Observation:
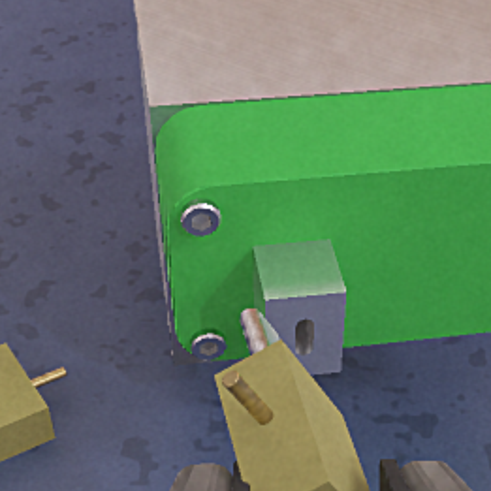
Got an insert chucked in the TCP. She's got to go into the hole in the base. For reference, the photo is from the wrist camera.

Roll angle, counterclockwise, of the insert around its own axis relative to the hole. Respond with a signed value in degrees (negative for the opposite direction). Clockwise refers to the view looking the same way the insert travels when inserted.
+28

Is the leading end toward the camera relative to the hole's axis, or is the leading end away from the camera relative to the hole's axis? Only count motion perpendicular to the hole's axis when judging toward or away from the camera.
toward

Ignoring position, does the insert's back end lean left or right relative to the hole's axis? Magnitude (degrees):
4 degrees right

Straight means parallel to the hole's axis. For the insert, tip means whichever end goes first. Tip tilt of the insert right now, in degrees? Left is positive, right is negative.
+4°
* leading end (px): (258, 326)
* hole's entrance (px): (304, 337)
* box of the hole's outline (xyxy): [295, 319, 314, 355]
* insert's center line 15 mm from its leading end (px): (286, 411)
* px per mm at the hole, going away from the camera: 4.4
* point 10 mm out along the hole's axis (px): (315, 381)
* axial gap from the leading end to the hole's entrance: 23 mm
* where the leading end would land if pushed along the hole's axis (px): (235, 217)
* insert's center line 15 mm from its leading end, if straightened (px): (277, 411)
